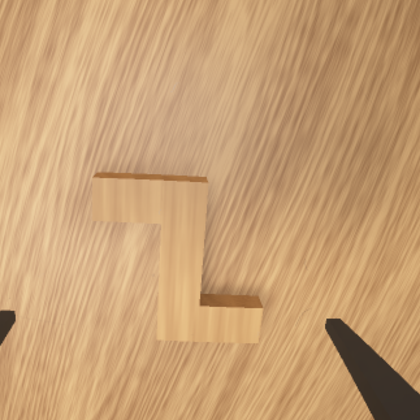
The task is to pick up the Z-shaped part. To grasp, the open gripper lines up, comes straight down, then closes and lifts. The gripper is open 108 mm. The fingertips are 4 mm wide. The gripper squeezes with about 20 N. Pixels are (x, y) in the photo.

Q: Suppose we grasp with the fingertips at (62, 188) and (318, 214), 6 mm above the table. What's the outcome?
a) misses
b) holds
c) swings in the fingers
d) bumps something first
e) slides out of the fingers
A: b
